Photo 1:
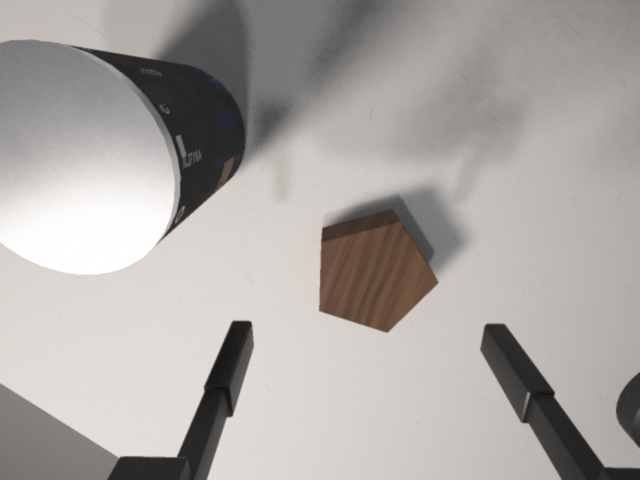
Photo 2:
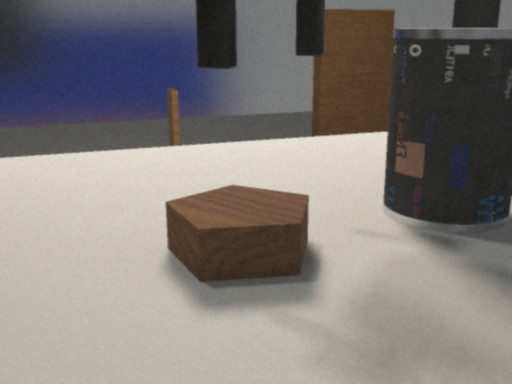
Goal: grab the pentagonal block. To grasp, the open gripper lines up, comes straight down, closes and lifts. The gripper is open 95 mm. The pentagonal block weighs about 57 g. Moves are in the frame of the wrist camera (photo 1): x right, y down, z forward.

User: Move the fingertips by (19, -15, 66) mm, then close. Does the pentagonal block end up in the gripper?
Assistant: No.

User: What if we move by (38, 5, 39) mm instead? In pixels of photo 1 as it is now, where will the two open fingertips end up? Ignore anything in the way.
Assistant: (339, 324) and (523, 326)

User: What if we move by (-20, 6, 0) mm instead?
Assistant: (206, 349) and (434, 352)

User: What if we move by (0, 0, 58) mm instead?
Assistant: (271, 308) and (437, 310)

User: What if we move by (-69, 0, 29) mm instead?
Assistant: (125, 319) and (315, 321)

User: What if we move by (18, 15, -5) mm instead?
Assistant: (296, 375) and (532, 378)

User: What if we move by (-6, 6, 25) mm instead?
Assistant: (251, 334) and (448, 337)

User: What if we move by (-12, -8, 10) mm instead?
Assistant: (229, 310) and (443, 312)

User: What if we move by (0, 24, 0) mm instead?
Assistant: (253, 392) and (481, 396)
